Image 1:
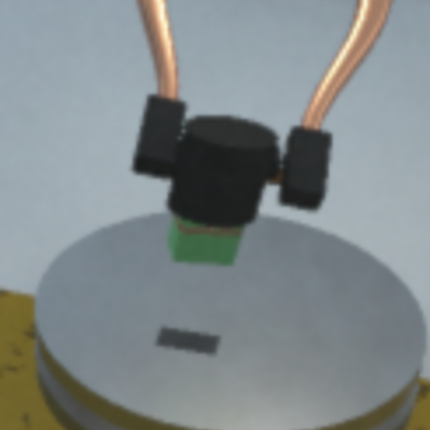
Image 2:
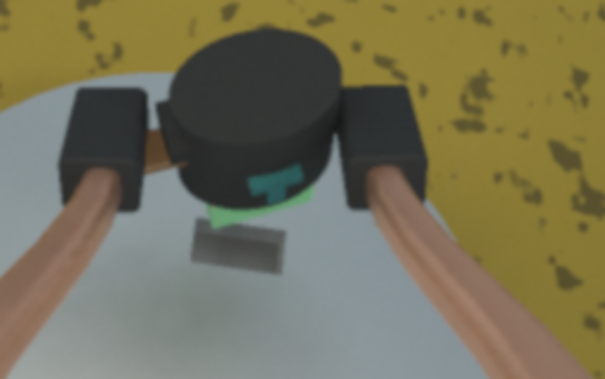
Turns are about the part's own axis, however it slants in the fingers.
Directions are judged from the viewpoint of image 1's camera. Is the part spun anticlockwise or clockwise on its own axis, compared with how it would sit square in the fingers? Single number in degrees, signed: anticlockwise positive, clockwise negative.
17
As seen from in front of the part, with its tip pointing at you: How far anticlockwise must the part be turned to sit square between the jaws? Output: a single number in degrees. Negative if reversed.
17
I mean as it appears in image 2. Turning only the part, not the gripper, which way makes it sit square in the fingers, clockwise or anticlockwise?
clockwise
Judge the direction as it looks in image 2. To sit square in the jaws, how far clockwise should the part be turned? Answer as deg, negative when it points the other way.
17
